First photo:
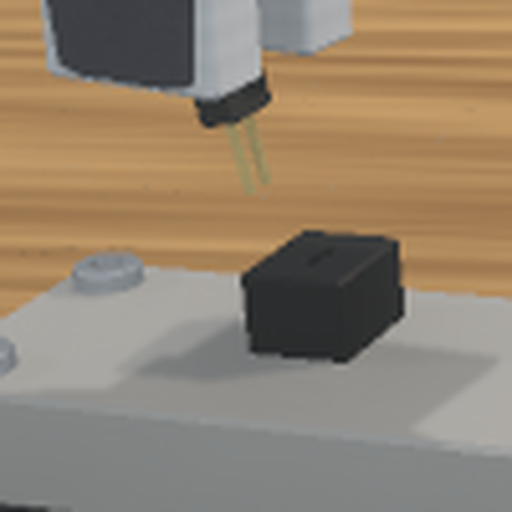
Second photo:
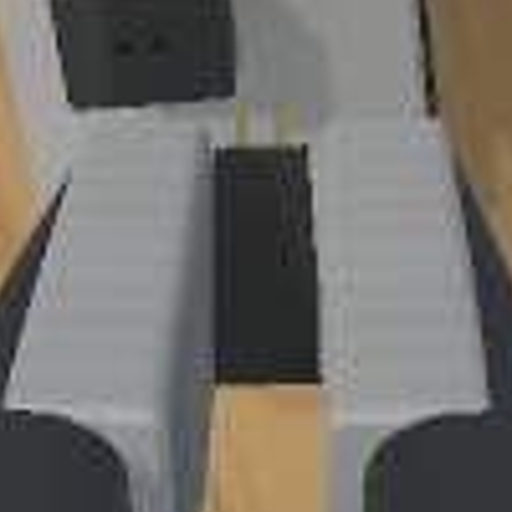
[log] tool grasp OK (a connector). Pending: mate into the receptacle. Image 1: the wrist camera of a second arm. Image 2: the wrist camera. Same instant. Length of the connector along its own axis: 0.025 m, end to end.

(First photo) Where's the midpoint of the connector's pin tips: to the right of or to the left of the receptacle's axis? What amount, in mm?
Left, 5 mm
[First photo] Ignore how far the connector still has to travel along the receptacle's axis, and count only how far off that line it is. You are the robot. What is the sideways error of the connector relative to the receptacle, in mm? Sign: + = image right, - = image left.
-5 mm
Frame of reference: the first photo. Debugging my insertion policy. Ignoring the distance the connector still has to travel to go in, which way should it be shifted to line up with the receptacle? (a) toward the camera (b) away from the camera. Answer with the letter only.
b
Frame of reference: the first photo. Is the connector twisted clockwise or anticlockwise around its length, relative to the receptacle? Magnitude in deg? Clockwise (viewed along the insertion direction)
Unclear from this view: probably between 31.0 degrees clockwise and 2.0 degrees clockwise. A closer look or another angle would help.
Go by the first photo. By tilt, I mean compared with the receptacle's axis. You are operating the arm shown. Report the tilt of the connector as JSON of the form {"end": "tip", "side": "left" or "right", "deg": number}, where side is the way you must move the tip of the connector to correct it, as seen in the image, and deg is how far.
{"end": "tip", "side": "left", "deg": 9.5}
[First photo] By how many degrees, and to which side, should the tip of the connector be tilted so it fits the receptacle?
9.5° to the left
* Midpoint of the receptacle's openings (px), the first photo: (320, 255)
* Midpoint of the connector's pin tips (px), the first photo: (259, 188)
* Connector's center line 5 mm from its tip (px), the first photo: (243, 135)
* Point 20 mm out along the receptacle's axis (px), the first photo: (298, 45)
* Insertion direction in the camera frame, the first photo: [0.04, 0.92, 0.39]
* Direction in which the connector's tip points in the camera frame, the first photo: [0.21, 0.91, 0.35]
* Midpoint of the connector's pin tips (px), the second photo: (259, 100)
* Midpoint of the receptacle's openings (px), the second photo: (141, 47)
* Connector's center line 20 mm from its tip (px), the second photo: (266, 308)
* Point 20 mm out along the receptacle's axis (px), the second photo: (111, 185)
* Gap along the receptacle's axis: 9 mm
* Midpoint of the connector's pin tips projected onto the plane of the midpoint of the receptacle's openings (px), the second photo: (262, 40)
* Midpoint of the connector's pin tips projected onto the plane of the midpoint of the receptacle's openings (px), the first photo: (270, 288)
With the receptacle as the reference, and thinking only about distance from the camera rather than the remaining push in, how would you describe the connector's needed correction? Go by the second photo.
Further from the camera
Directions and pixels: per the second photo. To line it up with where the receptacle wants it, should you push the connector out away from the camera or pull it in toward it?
Push out
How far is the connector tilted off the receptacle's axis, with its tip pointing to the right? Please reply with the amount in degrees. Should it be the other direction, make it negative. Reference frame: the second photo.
-3.8
